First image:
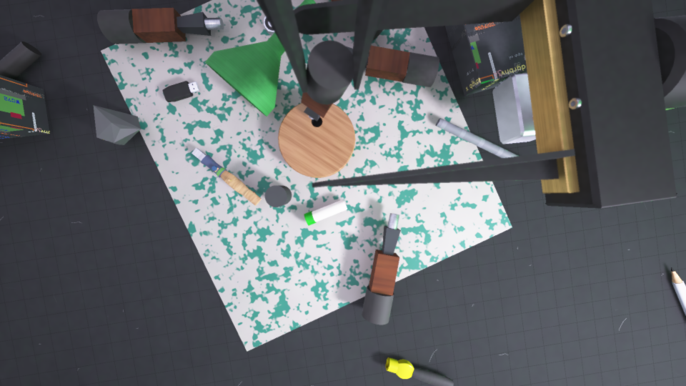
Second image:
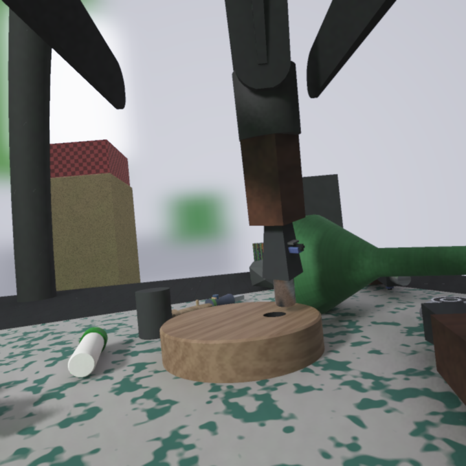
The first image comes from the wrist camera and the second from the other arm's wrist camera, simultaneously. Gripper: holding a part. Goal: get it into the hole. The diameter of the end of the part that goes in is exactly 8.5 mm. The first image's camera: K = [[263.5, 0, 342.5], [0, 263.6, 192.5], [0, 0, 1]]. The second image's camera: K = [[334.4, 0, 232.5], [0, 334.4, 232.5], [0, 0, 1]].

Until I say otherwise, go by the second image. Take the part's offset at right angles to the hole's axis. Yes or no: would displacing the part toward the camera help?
Yes
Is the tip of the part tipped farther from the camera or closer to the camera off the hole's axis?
Farther
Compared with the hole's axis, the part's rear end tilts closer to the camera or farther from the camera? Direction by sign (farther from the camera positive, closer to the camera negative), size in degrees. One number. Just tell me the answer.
-11
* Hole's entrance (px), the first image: (316, 121)
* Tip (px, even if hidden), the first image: (312, 114)
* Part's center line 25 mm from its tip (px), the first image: (316, 105)
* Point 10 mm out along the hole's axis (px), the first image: (315, 118)
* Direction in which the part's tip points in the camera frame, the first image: [-0.22, -0.03, 0.98]
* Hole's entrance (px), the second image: (274, 314)
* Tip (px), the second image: (285, 303)
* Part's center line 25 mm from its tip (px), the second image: (280, 244)
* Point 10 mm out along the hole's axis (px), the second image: (272, 289)
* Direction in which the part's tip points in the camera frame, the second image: [0.12, 0.98, 0.16]
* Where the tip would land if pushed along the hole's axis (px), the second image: (286, 311)
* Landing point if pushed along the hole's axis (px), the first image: (313, 115)
